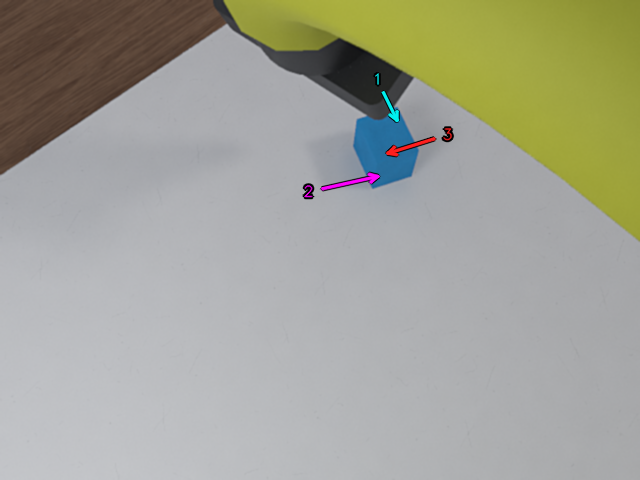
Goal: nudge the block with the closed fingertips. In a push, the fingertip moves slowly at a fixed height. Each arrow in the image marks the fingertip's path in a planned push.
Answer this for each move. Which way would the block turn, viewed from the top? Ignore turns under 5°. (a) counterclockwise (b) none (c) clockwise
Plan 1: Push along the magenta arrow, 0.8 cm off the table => a
